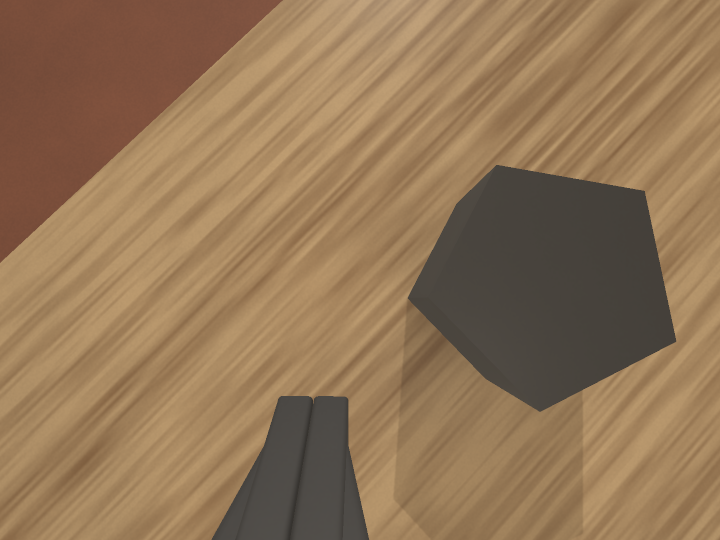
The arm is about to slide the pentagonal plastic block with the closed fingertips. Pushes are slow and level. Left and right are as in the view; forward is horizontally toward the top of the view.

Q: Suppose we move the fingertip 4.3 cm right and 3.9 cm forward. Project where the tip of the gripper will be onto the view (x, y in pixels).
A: (484, 261)

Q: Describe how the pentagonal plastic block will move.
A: It slides, and turns clockwise by about 30° (seen from above).

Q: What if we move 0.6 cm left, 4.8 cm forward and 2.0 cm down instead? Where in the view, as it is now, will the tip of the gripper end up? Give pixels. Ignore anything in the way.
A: (304, 240)

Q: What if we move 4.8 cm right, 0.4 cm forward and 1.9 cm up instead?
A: (550, 432)

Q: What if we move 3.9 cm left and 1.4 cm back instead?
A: (149, 481)

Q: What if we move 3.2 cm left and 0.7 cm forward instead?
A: (184, 390)

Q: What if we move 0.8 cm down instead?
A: (317, 409)

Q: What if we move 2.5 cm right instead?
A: (416, 419)
